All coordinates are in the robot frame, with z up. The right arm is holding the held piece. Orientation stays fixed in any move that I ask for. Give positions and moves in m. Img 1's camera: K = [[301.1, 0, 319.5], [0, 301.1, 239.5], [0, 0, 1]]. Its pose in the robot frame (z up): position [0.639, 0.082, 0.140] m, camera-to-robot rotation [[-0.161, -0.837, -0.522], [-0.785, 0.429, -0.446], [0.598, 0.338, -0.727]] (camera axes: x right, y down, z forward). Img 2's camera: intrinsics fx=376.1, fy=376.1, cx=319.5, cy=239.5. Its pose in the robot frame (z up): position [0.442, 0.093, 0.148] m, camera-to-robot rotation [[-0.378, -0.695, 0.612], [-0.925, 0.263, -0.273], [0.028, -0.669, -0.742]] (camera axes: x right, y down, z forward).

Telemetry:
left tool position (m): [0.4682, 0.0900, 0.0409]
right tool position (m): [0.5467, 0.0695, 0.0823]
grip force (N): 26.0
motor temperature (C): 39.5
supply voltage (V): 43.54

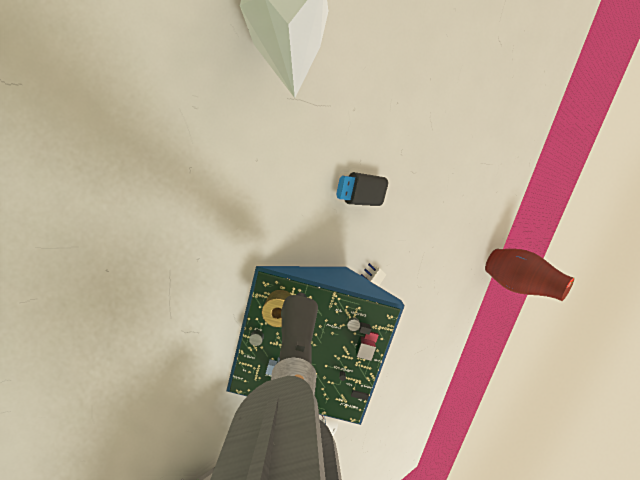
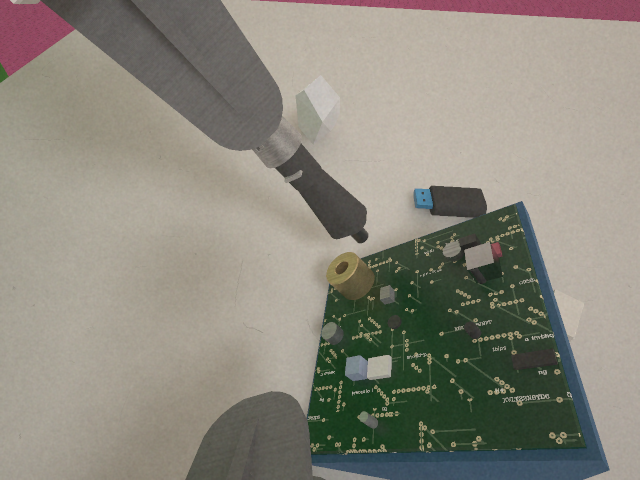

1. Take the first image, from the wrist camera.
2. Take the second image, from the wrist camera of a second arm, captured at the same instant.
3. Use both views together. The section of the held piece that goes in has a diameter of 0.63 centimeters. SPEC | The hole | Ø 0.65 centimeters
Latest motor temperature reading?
39.5 C
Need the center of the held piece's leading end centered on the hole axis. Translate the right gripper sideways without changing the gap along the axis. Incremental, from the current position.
[-0.0068, 0.0127, -0.0061]
